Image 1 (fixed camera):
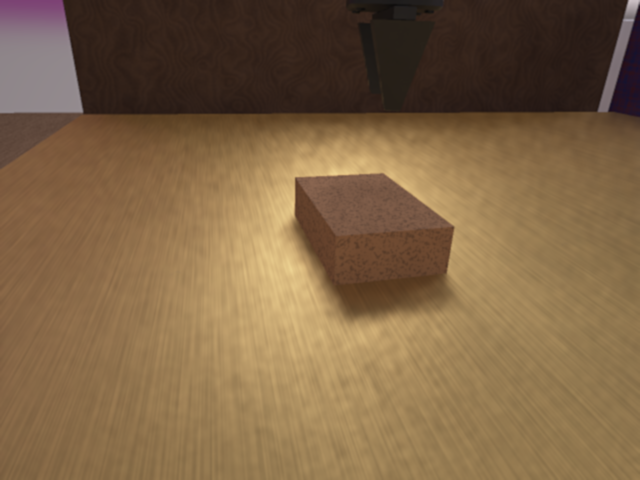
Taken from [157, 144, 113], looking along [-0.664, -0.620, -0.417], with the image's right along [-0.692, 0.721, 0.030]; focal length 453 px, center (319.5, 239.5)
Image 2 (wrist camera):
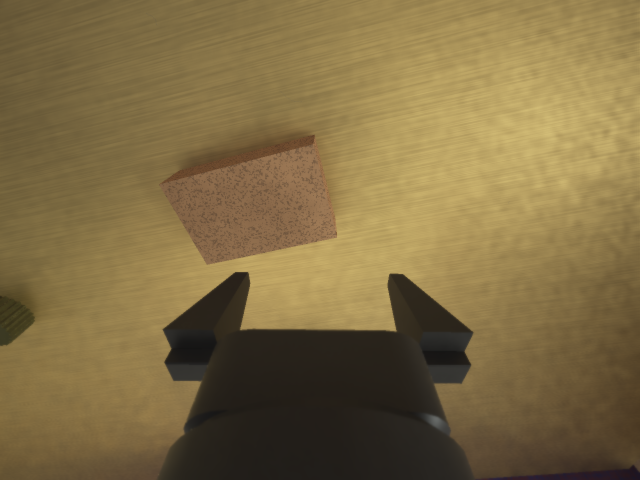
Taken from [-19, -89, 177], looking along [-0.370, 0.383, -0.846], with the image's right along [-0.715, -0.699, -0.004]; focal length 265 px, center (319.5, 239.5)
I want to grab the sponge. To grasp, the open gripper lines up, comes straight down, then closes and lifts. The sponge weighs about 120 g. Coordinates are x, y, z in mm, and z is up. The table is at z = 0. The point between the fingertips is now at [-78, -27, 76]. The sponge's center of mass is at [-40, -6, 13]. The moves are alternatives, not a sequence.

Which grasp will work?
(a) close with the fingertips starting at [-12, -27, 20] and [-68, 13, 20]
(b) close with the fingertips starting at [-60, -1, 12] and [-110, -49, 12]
(a)

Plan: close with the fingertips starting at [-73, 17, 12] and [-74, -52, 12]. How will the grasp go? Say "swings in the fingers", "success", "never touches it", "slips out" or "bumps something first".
slips out

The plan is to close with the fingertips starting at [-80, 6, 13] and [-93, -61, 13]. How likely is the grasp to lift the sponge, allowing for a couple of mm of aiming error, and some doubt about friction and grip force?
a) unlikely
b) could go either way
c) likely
a
